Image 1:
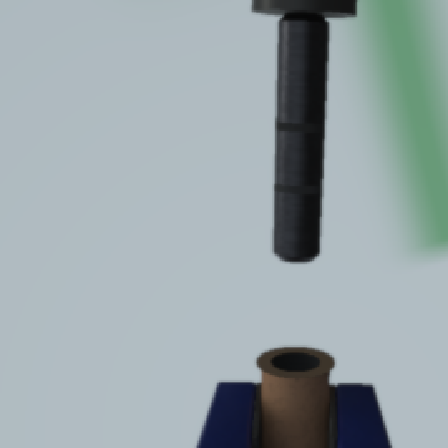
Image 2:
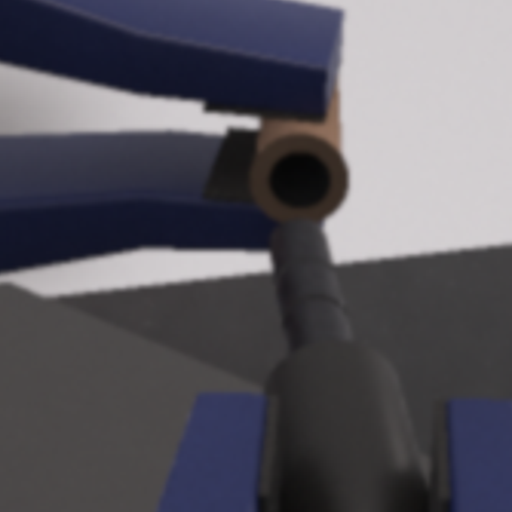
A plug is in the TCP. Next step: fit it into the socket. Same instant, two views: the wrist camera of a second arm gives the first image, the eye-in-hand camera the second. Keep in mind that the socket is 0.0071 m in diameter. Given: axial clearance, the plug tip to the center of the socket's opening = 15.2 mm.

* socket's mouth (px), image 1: [295, 362]
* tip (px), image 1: [296, 259]
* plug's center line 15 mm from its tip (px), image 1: [300, 143]
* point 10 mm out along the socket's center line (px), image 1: [296, 295]
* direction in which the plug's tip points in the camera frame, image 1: [-0.04, 0.93, 0.38]
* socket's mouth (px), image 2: [300, 180]
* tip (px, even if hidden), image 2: [297, 241]
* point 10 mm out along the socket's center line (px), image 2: [299, 219]
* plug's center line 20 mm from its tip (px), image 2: [318, 341]
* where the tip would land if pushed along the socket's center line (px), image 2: [297, 179]
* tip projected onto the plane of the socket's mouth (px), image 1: [295, 362]
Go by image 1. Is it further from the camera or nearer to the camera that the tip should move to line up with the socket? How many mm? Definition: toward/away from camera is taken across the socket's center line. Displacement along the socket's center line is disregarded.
0.3 mm further
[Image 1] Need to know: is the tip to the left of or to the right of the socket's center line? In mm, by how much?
0.1 mm left
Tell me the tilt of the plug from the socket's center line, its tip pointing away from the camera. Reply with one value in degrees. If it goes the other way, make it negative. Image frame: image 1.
-6
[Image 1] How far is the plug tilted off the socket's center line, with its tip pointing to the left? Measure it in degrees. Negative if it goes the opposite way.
1
